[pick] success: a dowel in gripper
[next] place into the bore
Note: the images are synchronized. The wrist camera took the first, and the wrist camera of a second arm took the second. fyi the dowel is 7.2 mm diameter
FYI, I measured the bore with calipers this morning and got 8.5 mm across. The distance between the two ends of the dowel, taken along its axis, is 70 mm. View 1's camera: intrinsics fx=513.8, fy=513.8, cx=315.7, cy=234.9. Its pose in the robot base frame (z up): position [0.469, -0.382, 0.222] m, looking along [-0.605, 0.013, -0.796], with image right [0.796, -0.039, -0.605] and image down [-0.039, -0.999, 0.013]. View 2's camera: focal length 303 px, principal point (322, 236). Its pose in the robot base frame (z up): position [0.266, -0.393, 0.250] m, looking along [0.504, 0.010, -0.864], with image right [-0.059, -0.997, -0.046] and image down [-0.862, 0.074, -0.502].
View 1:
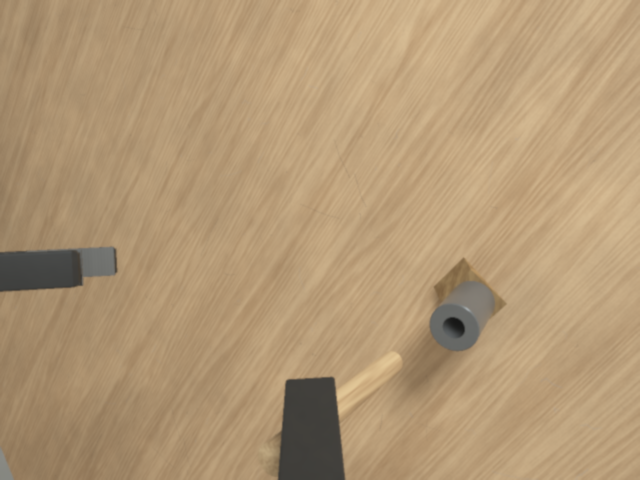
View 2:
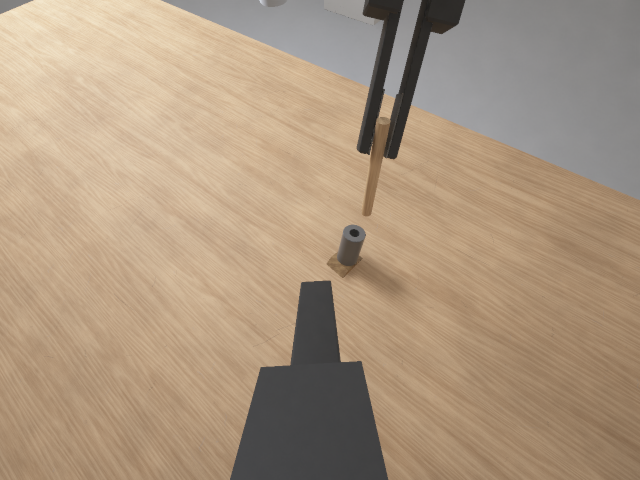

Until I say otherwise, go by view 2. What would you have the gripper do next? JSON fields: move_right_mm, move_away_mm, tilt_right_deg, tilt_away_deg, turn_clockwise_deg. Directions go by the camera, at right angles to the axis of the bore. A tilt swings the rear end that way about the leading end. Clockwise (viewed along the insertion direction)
{"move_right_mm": -3.9, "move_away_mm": 10.9, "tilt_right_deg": 5, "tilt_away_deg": 2, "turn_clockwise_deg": 0}
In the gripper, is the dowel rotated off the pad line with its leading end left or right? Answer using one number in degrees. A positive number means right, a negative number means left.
9
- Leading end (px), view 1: (392, 362)
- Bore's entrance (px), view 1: (453, 327)
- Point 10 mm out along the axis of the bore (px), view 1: (447, 336)
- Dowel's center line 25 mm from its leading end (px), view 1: (360, 387)
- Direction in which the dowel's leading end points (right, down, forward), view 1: [0.49, -0.08, 0.87]
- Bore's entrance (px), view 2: (354, 233)
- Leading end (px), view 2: (366, 212)
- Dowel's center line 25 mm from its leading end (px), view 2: (371, 185)
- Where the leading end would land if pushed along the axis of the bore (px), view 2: (356, 244)
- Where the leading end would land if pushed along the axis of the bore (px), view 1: (423, 326)
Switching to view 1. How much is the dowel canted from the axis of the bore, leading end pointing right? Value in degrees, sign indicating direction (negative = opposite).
1
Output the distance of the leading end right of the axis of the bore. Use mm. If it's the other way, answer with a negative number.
-11.5
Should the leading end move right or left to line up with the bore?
Right
